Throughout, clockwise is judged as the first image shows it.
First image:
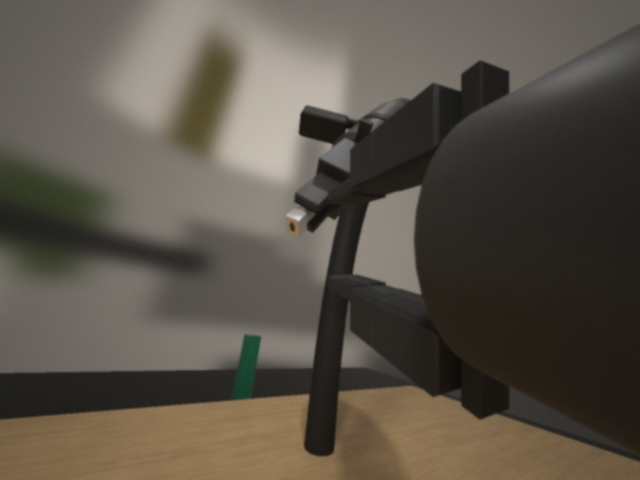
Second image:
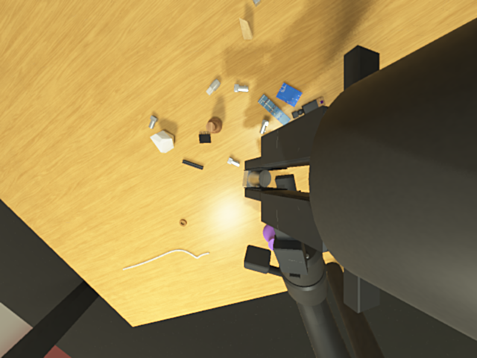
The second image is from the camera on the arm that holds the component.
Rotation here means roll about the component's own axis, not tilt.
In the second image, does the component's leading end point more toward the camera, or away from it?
Away
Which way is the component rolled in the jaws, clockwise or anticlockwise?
Anticlockwise
